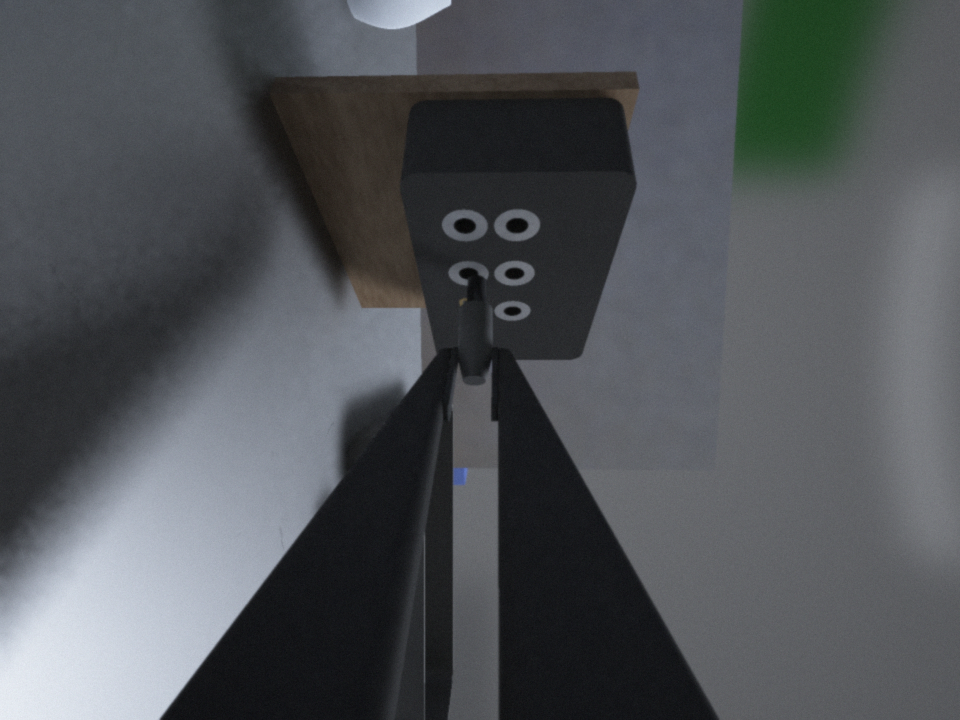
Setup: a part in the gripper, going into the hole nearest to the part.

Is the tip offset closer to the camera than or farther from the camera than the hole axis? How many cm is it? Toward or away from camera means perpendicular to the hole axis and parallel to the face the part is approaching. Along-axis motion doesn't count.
0.04 cm closer

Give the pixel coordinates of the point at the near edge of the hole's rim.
(468, 267)

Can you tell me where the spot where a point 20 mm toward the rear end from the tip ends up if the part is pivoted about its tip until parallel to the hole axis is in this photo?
(475, 337)

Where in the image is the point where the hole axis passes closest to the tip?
(468, 278)

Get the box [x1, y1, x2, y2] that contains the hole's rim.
[458, 267, 478, 279]

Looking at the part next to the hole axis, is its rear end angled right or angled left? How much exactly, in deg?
0.0 degrees

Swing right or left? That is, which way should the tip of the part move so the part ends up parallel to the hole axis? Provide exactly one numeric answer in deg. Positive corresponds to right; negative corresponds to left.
0.0

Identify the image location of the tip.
(476, 278)

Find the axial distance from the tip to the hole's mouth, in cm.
0.19

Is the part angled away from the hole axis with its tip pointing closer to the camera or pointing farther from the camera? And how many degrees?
0.3 degrees farther

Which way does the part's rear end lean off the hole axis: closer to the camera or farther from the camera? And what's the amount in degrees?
0.3 degrees closer

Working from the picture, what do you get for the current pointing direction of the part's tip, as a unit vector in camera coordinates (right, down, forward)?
[0.02, -0.89, 0.46]

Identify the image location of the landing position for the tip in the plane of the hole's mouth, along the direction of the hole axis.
(477, 273)

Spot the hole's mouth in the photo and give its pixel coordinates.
(468, 273)

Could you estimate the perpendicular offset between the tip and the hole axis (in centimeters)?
0.25
